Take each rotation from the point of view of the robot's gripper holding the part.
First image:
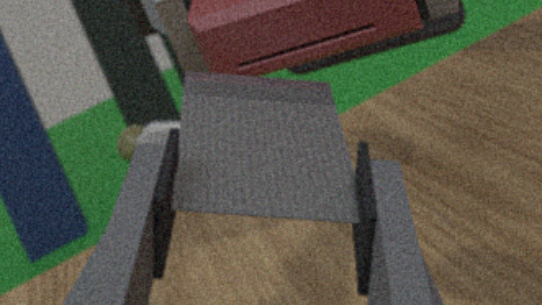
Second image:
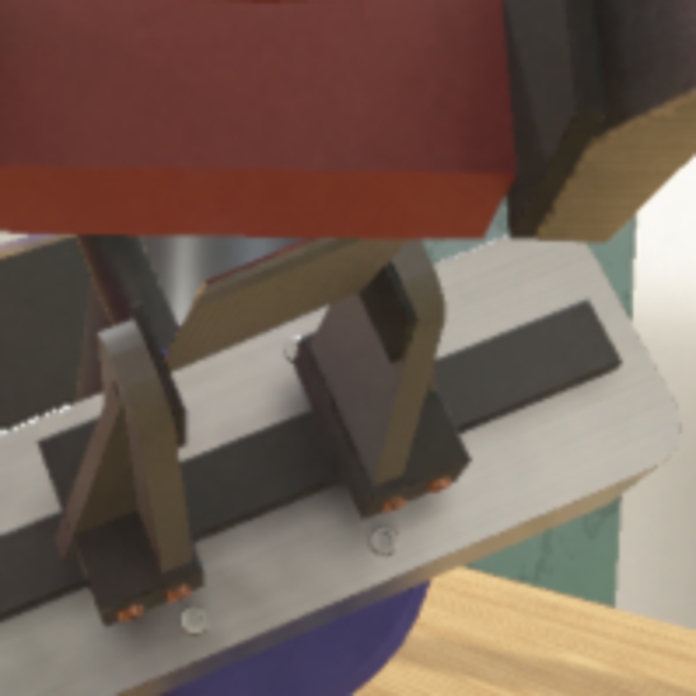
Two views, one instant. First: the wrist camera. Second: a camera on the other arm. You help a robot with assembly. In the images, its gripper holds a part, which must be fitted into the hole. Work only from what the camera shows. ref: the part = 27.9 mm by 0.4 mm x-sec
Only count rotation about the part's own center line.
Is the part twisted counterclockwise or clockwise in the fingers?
clockwise

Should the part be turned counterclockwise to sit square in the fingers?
yes
